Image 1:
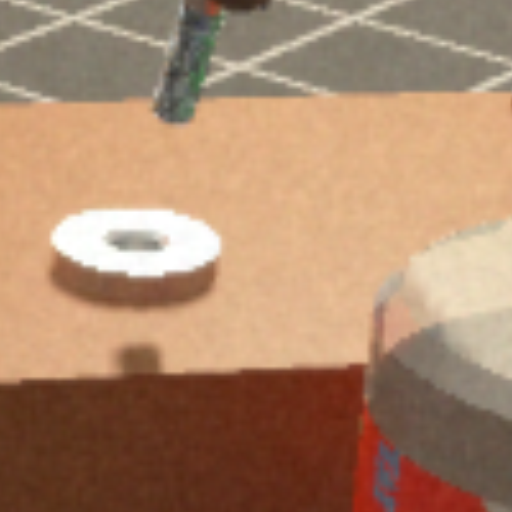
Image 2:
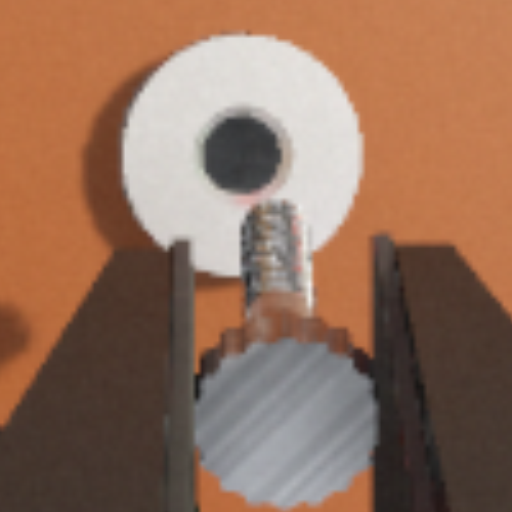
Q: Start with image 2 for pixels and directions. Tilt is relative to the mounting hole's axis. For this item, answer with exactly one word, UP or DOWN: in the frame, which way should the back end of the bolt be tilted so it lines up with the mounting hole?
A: UP

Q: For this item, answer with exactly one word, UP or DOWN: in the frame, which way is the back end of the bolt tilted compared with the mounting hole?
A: DOWN

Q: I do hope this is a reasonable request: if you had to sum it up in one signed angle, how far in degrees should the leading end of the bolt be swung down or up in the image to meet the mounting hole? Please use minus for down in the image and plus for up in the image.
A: -19°

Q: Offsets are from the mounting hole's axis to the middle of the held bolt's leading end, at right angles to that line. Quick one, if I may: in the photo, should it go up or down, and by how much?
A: Up, 3.4 mm

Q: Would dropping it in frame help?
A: No

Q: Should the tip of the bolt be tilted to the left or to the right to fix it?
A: The tip should be tilted to the left.

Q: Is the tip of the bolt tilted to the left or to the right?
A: The tip is tilted to the right.
